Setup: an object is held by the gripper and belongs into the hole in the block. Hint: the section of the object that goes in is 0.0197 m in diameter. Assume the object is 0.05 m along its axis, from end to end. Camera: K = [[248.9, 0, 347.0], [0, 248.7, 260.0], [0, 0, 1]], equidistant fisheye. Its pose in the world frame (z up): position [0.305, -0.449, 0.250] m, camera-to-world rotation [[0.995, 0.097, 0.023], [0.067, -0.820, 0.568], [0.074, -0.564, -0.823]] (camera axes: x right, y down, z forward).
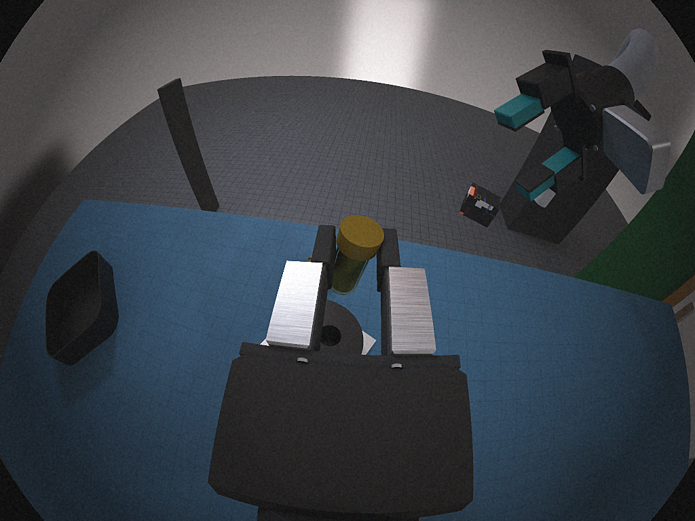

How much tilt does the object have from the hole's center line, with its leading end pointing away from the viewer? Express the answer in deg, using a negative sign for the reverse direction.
+1
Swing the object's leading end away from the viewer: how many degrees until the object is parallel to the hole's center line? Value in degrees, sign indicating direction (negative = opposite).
-1
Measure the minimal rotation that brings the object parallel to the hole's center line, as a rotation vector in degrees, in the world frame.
[-1, -4, 1]
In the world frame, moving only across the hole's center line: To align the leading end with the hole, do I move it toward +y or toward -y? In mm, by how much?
-y, 3.8 mm
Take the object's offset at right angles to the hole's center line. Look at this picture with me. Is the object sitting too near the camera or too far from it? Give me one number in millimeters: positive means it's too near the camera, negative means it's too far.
-3.8 mm
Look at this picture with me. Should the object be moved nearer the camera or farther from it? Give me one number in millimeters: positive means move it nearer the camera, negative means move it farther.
+3.8 mm
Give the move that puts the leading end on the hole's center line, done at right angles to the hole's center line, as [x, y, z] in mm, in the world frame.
[0.0, -3.8, 0.5]
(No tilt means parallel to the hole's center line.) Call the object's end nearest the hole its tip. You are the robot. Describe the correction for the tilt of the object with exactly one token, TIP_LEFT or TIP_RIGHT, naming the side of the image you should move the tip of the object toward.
TIP_RIGHT
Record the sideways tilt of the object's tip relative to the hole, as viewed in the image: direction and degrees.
Left, 5°
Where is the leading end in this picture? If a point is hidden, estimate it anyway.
(341,283)
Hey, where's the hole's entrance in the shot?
(329,335)
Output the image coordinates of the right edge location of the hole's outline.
(341,338)
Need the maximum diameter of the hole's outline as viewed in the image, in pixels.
23 px
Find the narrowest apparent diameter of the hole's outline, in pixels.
21 px
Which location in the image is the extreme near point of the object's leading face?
(339,293)
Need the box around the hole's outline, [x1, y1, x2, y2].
[318, 325, 341, 346]
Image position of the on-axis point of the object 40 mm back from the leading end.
(357,242)
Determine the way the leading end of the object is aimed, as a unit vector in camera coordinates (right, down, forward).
[-0.23, 0.62, 0.75]
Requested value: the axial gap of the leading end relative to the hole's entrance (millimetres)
78.6 mm
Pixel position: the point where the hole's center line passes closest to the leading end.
(341,287)
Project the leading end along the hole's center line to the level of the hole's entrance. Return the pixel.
(330,331)
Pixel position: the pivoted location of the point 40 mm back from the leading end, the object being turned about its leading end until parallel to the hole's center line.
(352,240)
